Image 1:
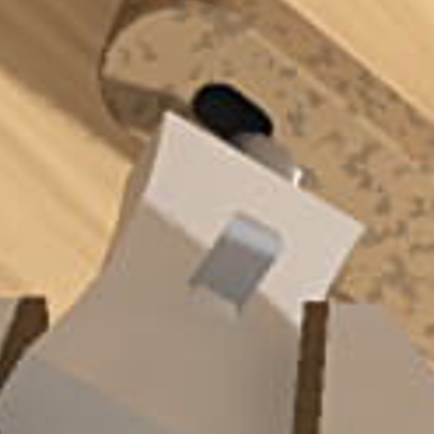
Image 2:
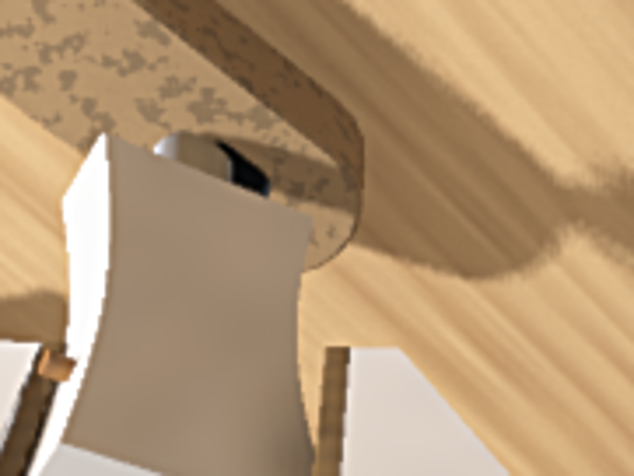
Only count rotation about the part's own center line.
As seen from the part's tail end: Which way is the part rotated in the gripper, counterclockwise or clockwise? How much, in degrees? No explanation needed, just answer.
30 degrees clockwise
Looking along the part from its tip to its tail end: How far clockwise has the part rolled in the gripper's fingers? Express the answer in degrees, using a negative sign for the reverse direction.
-30
